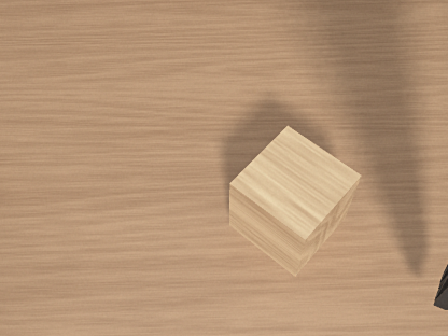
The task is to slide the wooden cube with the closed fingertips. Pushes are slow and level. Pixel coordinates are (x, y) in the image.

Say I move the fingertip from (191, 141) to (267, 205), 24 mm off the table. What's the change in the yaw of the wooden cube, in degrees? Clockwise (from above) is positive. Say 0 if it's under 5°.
-27
